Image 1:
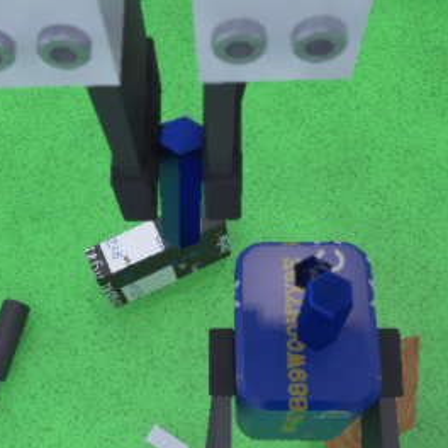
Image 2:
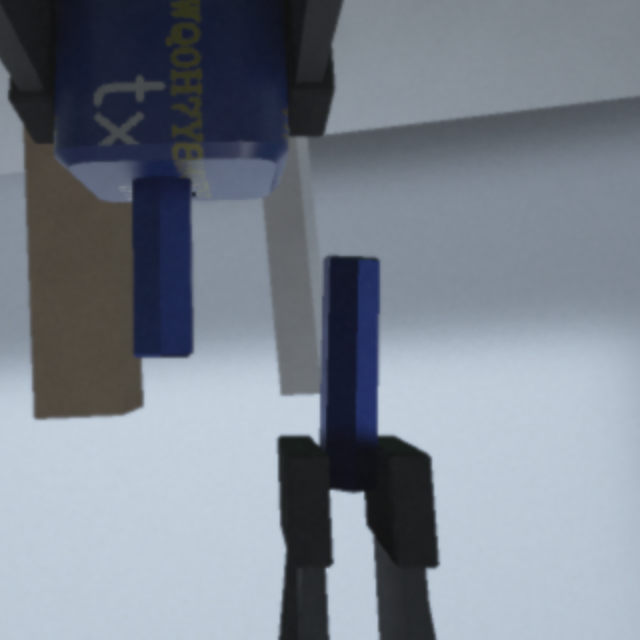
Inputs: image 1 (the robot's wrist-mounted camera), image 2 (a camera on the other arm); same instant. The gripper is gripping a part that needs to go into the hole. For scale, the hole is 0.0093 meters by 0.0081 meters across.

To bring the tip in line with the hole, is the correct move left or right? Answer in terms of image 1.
Right
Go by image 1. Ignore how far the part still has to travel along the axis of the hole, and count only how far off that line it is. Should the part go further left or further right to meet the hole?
right
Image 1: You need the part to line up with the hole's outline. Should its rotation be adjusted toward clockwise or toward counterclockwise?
It should be adjusted toward counterclockwise.
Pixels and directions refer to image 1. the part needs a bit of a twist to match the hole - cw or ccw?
ccw
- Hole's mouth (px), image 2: x=169, y=194
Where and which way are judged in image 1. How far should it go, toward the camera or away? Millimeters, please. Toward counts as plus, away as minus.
+4.2 mm
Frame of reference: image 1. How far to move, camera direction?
4.2 mm toward the camera.
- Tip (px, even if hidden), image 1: x=182, y=232
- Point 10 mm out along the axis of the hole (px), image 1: x=318, y=257
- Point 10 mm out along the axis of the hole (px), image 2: x=170, y=260
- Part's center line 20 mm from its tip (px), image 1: x=182, y=181
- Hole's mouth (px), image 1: x=313, y=275
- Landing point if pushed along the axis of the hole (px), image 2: x=348, y=197
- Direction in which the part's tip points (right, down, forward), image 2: [0.05, -0.99, 0.13]
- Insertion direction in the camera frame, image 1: [0.07, 0.39, 0.92]
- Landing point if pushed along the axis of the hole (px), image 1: x=185, y=249
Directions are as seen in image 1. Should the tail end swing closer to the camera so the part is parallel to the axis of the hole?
Yes
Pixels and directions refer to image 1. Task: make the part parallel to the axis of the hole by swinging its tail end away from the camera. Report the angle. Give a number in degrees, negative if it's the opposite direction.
-4
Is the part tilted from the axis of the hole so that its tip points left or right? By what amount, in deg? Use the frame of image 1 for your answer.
3° left
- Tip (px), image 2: x=351, y=256
